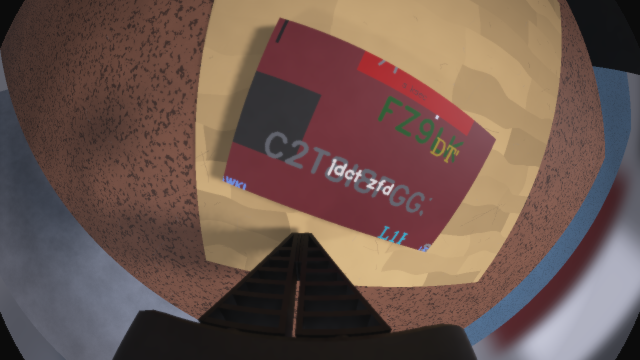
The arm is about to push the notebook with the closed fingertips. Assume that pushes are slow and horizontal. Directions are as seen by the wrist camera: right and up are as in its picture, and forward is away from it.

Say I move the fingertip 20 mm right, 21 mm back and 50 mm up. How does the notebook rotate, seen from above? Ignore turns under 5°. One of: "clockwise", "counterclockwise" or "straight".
clockwise

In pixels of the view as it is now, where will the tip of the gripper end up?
(338, 154)

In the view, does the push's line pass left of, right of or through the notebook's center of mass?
Left of it
